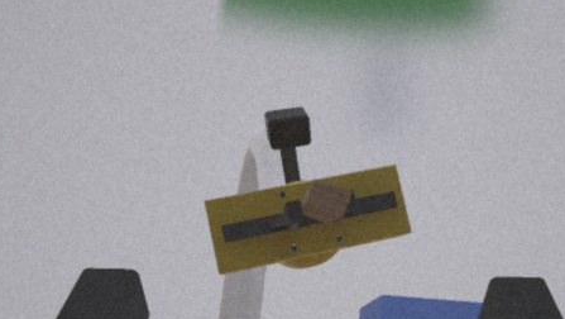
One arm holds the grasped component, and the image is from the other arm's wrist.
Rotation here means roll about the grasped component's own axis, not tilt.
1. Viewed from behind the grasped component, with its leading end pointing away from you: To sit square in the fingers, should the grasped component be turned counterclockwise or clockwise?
Clockwise
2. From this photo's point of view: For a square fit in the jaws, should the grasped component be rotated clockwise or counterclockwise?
Counterclockwise
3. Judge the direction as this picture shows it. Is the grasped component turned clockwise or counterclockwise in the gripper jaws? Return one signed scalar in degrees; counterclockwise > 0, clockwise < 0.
-30.9
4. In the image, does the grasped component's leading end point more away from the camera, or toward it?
Toward
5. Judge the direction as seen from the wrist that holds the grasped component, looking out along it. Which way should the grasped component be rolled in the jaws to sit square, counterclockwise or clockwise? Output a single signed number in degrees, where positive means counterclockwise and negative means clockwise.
-30.9
